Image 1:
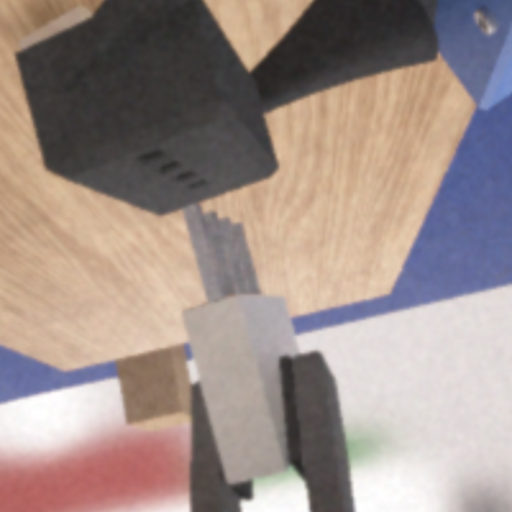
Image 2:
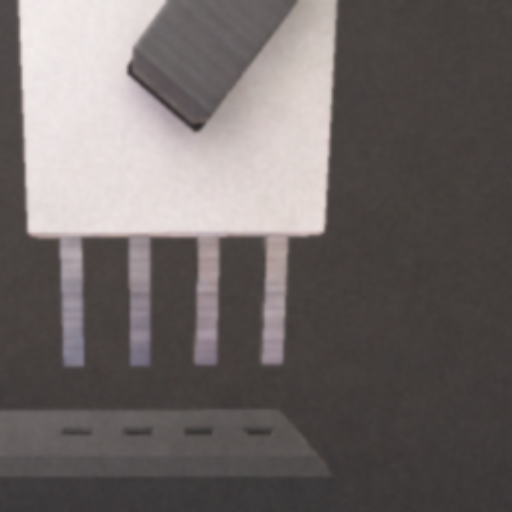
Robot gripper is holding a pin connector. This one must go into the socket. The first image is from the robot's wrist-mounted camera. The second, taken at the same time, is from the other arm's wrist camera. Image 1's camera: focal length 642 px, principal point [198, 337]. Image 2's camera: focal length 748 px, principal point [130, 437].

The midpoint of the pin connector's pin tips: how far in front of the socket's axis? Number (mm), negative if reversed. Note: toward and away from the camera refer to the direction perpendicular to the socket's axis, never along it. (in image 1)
1.3
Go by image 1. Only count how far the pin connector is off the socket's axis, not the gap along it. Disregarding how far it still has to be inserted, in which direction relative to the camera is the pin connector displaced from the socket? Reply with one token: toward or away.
toward
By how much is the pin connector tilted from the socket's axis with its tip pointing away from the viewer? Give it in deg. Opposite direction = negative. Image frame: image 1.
0
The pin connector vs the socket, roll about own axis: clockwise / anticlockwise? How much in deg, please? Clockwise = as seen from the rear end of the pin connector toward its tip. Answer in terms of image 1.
anticlockwise, 2°
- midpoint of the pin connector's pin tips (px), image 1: [215, 216]
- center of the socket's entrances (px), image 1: [176, 172]
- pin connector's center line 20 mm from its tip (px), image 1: [246, 329]
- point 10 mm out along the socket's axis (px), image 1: [191, 227]
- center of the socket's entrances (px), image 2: [169, 430]
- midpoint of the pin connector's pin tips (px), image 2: [172, 363]
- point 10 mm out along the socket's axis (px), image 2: [169, 355]
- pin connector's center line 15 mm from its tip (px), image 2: [173, 236]
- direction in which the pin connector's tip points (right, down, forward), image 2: [0.01, 0.97, 0.24]
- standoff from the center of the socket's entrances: 9.6 mm
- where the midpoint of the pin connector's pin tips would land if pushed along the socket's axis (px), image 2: [172, 439]
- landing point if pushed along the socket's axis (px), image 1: [200, 163]
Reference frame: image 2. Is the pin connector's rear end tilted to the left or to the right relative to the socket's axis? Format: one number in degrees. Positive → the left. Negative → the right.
0
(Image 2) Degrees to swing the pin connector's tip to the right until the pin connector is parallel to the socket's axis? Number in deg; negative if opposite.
0
